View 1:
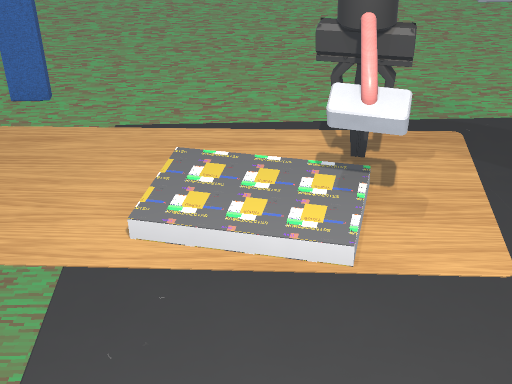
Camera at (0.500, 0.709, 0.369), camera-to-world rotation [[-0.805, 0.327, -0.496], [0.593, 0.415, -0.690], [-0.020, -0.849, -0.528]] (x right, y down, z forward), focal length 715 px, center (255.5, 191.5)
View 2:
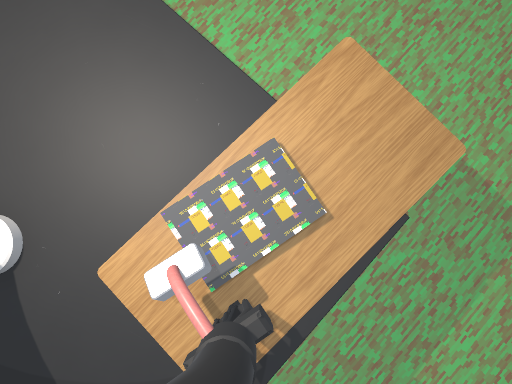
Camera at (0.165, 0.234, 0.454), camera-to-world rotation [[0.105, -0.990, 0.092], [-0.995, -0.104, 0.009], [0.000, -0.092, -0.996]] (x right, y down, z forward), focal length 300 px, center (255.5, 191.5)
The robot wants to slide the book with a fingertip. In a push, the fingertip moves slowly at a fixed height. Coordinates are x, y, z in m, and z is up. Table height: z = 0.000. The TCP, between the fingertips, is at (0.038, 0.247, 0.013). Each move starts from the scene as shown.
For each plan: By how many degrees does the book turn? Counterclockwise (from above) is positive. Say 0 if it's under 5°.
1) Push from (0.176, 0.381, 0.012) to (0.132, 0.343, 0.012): 17
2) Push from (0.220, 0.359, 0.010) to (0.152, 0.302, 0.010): 22
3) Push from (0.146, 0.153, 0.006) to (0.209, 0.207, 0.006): 28
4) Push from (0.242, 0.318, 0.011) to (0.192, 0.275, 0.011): 0
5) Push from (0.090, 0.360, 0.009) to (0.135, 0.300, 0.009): 0
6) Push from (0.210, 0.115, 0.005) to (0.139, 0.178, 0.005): -23
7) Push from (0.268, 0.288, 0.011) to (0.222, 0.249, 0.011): -11
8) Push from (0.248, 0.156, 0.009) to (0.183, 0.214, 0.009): -6
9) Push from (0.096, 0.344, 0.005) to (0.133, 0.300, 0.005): 0
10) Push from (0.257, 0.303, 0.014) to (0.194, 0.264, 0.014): 0
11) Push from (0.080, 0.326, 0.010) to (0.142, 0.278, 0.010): 0
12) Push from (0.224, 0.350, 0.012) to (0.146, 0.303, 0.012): 26
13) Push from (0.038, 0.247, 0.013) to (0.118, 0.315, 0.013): -27
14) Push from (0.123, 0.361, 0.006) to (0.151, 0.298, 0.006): 0
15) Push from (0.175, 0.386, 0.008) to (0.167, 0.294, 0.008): 16
